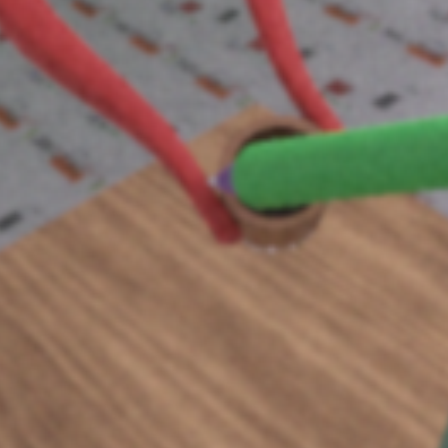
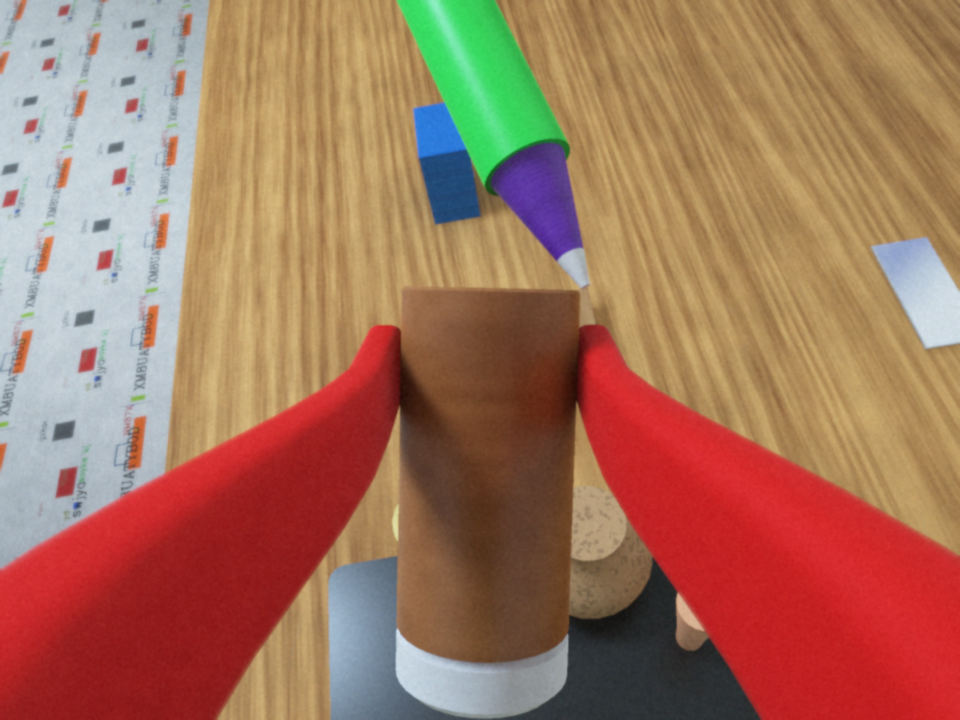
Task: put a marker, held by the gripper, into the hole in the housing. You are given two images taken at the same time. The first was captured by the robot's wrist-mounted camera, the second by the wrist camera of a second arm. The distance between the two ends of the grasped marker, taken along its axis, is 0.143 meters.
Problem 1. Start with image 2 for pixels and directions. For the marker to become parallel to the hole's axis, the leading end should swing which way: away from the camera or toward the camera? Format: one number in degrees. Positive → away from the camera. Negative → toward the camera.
19
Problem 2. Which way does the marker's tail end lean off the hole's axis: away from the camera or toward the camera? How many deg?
19° away
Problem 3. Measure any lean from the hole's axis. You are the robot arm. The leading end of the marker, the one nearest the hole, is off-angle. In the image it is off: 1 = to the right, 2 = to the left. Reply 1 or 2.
1
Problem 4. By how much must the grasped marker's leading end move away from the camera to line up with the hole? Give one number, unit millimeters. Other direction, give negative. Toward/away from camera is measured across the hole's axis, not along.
4.5
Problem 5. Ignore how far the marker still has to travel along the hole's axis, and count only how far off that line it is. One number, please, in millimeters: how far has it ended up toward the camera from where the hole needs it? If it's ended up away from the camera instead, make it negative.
+4.5 mm
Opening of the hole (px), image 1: [278, 172]
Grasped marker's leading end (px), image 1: [211, 181]
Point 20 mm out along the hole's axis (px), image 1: [280, 157]
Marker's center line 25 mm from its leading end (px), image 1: [284, 172]
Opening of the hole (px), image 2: [490, 288]
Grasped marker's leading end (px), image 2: [585, 286]
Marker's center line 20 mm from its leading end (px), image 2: [518, 150]
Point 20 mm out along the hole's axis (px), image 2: [494, 126]
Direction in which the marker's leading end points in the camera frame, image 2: [0.39, 0.89, -0.25]
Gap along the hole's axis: 0.5 mm
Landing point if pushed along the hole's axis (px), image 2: [585, 290]
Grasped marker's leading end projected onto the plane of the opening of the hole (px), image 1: [211, 182]
